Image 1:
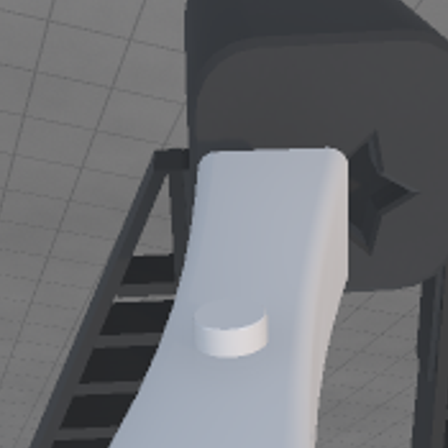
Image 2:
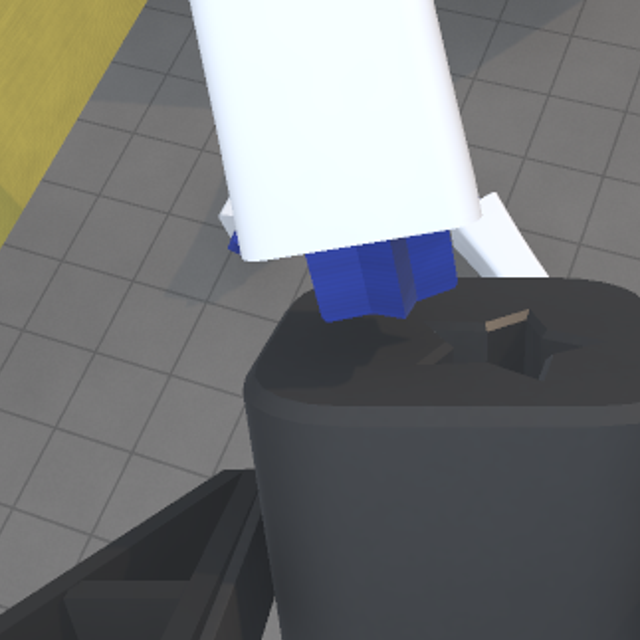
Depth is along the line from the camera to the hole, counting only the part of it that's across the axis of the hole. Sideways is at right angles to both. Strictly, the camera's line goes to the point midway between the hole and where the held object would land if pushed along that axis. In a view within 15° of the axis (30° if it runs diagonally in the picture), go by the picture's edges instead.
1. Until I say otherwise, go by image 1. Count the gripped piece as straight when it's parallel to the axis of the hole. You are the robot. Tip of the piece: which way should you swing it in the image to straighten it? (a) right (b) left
b

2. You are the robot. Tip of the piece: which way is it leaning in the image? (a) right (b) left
a

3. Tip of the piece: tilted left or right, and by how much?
Right by 8.9°

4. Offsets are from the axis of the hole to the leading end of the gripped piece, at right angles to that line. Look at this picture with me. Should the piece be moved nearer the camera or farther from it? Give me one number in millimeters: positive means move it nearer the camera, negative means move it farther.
-3.2 mm

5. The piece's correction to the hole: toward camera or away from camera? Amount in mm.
Away from camera, 3.2 mm.

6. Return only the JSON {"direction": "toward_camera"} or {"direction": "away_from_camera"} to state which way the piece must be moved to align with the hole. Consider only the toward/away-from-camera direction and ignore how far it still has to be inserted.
{"direction": "away_from_camera"}

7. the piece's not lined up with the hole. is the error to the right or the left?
to the left

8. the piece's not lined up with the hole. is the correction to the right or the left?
to the right

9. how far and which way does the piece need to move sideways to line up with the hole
7.2 mm right
